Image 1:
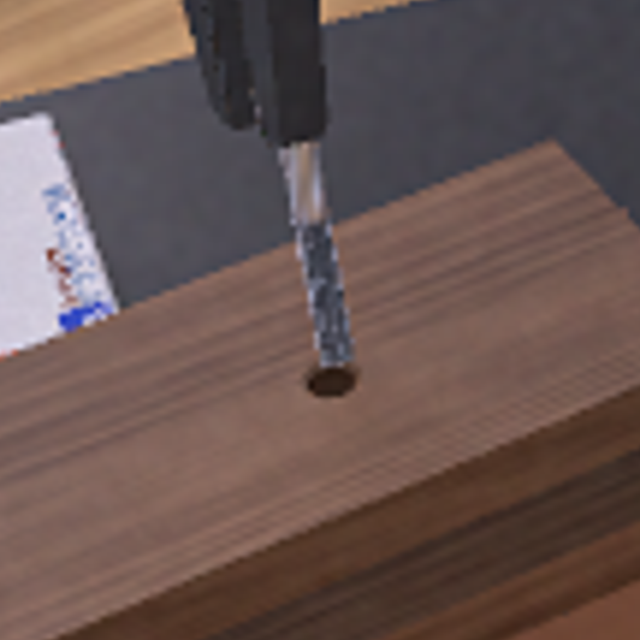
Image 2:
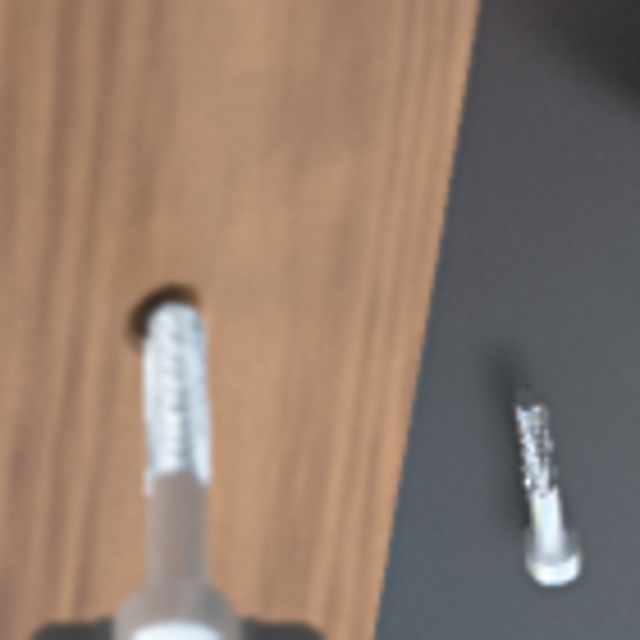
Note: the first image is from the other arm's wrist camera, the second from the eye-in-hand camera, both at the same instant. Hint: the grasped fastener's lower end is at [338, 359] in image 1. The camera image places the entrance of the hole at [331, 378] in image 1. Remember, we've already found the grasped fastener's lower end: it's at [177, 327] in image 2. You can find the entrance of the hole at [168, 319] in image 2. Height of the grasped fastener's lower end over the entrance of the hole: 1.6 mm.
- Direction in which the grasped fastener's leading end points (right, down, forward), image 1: [0.12, 0.92, 0.38]
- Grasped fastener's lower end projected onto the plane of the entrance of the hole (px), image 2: [168, 306]
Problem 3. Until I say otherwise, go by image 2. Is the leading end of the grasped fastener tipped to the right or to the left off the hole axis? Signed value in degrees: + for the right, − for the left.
15
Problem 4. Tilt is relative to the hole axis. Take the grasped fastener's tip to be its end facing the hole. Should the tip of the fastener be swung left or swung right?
It should be swung left.
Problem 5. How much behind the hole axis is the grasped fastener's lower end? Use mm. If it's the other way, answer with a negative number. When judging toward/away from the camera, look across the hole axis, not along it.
-1
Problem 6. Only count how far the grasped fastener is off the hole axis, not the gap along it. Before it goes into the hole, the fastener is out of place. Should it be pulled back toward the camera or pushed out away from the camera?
Pushed out
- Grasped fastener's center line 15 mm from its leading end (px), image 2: [177, 530]
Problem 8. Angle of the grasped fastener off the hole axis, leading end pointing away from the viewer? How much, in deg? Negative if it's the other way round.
14
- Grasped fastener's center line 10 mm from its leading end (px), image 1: [316, 246]
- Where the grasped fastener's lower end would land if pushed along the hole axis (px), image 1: [340, 373]
